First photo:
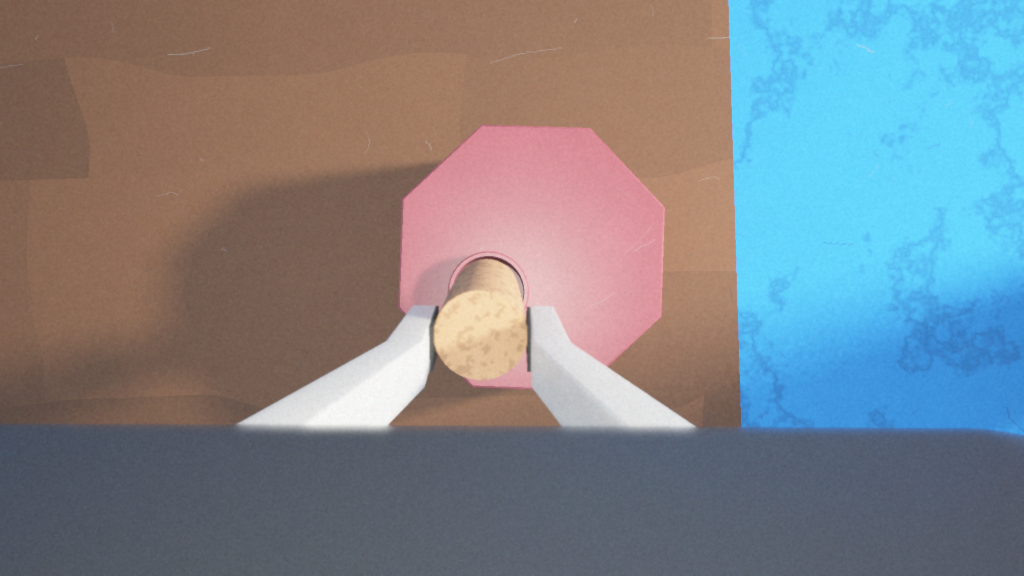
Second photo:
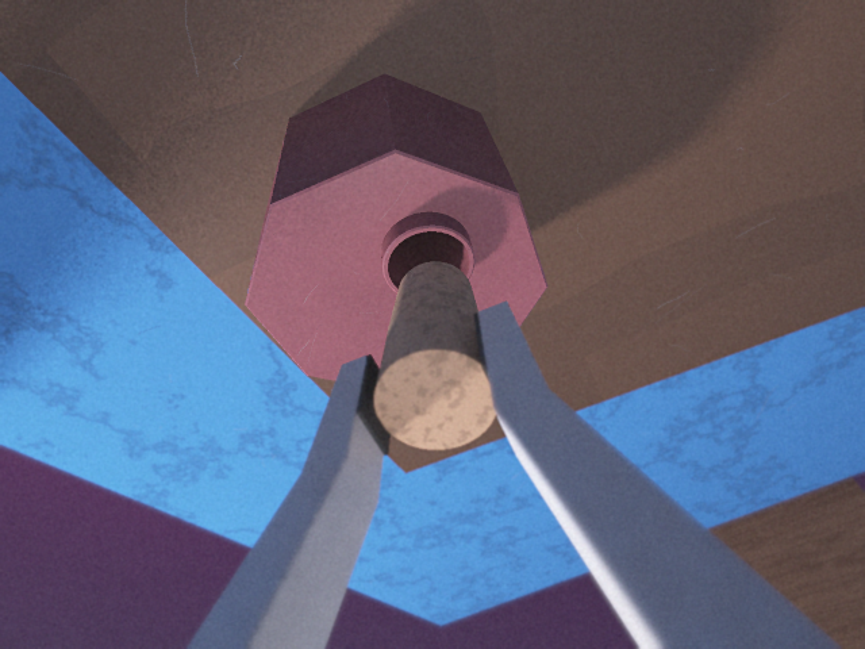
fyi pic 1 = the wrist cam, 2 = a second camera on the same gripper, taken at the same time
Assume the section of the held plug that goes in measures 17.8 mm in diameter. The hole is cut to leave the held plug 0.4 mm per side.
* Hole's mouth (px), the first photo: (488, 291)
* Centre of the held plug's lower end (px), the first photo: (486, 290)
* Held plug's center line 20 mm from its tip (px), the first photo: (483, 313)
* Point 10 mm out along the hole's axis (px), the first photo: (486, 291)
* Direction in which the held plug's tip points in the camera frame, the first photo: [0.00, -0.25, 0.97]
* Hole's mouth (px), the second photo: (429, 266)
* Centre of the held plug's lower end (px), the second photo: (435, 296)
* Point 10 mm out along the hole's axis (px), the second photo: (434, 294)
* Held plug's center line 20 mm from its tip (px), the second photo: (435, 345)
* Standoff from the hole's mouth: 10.3 mm
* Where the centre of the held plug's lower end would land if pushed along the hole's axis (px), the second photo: (430, 267)
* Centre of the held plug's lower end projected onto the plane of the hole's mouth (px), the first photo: (487, 290)

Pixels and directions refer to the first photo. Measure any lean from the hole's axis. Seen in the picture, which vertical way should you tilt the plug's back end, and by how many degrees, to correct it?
Up, 15°
